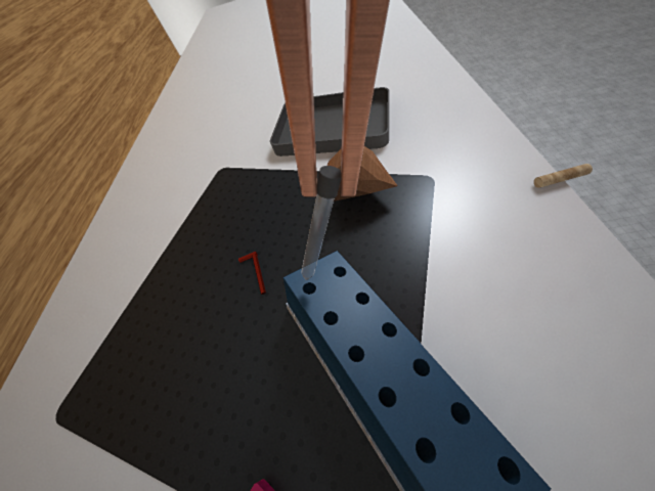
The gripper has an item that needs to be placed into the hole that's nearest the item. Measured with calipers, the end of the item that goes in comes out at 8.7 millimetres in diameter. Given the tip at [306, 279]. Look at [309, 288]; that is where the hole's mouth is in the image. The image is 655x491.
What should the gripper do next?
Tilt the item's back end 9 deg left, pivoting on its tip. Move the item 1.9 mm right. Then guide it straight in.
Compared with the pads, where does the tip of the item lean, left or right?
left
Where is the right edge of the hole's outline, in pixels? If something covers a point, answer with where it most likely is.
[316, 287]
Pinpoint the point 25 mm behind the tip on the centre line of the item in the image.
[311, 256]
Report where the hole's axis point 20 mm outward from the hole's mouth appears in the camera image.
[308, 272]
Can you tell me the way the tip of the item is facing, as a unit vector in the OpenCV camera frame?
[-0.19, 0.66, 0.72]
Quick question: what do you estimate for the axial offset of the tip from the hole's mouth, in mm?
11.7
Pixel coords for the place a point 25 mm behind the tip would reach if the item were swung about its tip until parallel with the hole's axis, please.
[305, 256]
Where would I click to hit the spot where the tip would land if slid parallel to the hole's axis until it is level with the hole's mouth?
[306, 288]
